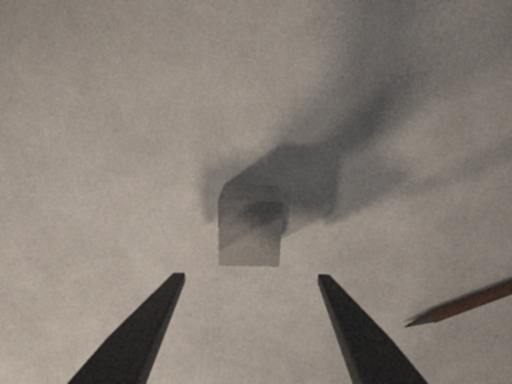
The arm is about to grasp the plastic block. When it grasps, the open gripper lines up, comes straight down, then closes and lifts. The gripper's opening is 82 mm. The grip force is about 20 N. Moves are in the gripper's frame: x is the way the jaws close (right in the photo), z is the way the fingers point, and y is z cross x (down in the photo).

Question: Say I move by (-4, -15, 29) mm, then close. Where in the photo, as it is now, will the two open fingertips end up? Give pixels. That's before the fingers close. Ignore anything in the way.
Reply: (188, 234) and (305, 236)

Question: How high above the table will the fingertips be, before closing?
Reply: 23 mm

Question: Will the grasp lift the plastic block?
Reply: Yes.

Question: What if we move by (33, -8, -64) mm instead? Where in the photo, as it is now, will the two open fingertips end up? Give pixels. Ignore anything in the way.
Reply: (228, 355) and (436, 357)

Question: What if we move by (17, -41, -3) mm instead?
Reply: (209, 217) and (354, 219)
